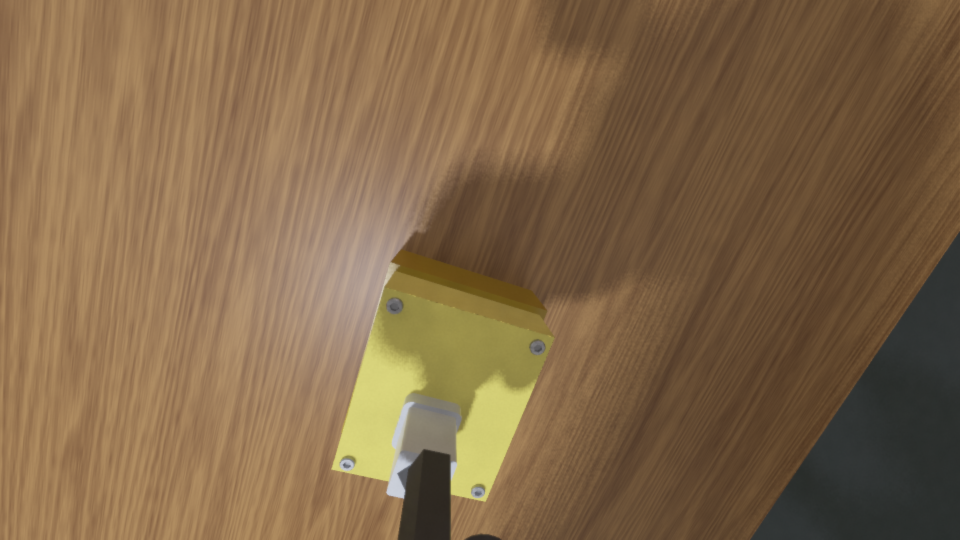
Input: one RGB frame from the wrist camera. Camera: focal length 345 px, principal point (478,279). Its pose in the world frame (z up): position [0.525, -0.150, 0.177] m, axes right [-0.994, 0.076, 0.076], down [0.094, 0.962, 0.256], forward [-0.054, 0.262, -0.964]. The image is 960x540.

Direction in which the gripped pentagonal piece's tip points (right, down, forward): [-0.08, -0.26, 0.96]

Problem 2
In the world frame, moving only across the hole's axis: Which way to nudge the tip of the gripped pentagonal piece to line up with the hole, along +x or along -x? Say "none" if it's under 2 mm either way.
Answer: +x

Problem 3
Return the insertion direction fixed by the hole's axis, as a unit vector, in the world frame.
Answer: [0.00, 0.00, -1.00]
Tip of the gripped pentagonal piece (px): (431,467)

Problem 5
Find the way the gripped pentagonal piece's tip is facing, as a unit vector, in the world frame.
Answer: [0.00, 0.00, -1.00]
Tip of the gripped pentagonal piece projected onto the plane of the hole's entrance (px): (432,454)

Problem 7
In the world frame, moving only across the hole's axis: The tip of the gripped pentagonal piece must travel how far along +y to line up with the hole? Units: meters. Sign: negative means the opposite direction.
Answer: 0.0086
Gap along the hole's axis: 0.0049 m
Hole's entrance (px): (421,478)
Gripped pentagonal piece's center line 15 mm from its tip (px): (428,512)

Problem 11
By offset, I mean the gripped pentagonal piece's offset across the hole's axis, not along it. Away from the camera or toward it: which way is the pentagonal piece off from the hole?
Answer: toward

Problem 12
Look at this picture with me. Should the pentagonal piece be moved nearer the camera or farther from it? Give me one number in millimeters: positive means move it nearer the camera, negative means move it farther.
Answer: -9.2 mm
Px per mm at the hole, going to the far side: 2.6

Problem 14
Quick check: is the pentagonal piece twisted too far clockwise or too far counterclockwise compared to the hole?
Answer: counterclockwise

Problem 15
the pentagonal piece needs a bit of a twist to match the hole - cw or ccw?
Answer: cw
